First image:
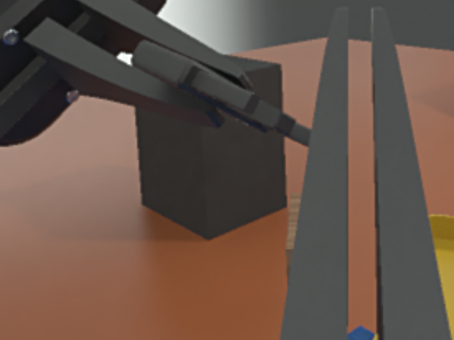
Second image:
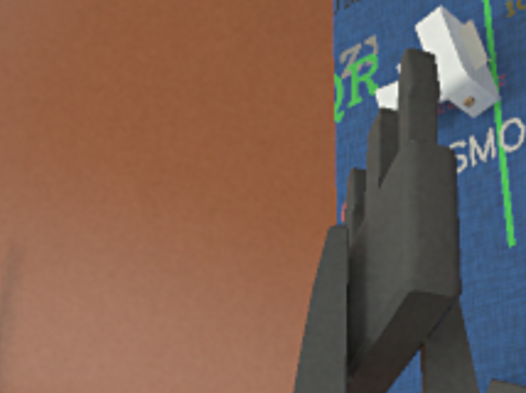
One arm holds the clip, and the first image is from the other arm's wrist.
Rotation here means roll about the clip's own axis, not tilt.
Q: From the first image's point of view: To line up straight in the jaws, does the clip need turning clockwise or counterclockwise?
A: Clockwise
